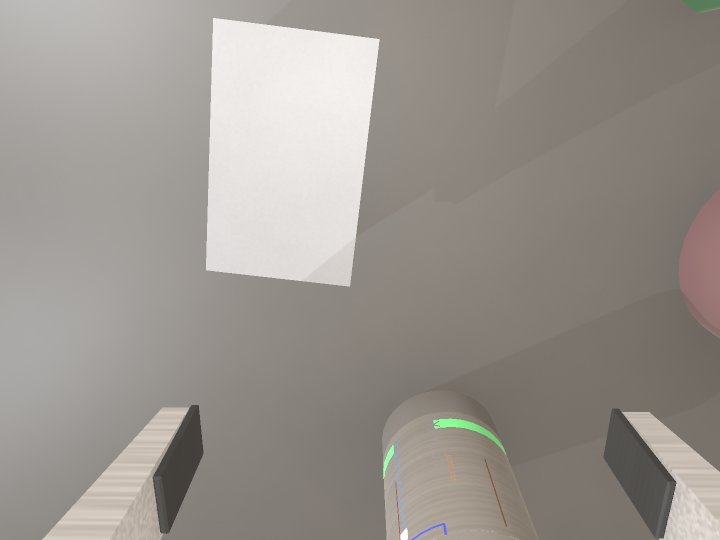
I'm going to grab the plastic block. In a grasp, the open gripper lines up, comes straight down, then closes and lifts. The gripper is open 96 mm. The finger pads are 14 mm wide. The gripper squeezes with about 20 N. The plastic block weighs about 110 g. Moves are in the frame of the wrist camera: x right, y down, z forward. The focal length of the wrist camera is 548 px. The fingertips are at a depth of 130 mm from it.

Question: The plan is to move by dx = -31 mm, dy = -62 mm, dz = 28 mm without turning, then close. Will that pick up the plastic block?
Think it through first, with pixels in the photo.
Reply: Open fingertips: [121, 187] and [455, 189]
Their height above the table: 33 mm
Way in: clear.
The fingers overlap it by 17 mm from their tips.
Width at the pads: 40 mm
Once gripped, the pads press on it about 5° from head-on.
Weight: about 110 g
Center of mass: [297, 151], 10 mm horizontally from the middle of where it's gripped
The pads can hold that.
Answer: Yes

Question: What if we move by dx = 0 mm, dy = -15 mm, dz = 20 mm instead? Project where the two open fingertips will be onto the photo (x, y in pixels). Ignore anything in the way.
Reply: [222, 353] and [574, 356]

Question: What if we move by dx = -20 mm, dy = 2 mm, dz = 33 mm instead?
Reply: [165, 404] and [488, 407]
